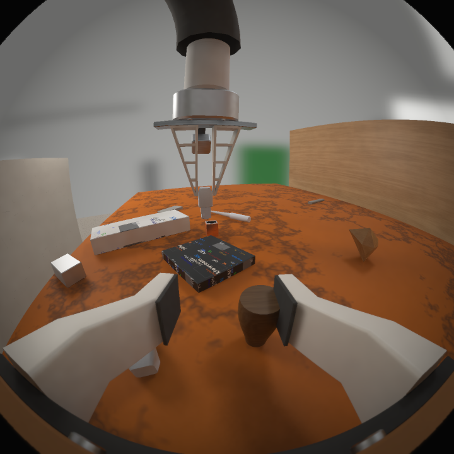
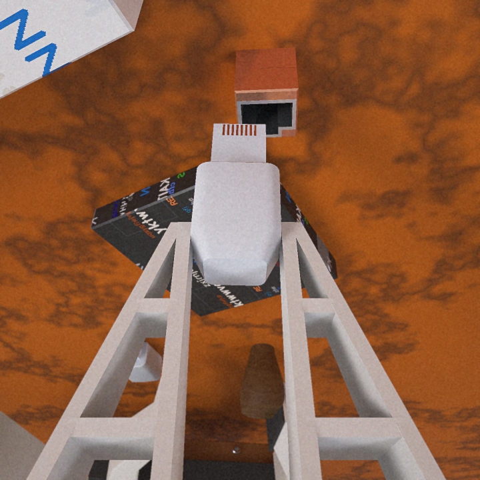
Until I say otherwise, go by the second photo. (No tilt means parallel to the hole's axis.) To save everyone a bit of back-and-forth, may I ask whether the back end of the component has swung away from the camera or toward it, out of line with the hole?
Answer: Away
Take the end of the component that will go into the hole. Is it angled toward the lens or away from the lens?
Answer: Toward the lens
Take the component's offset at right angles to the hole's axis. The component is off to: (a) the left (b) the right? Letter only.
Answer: a
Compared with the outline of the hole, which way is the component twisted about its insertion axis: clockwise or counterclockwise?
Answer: It's twisted clockwise.
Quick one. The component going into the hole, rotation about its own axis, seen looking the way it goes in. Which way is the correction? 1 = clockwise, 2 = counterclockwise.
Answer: 2
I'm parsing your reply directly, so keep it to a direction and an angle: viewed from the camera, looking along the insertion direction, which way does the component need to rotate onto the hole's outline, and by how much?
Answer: counterclockwise 4°
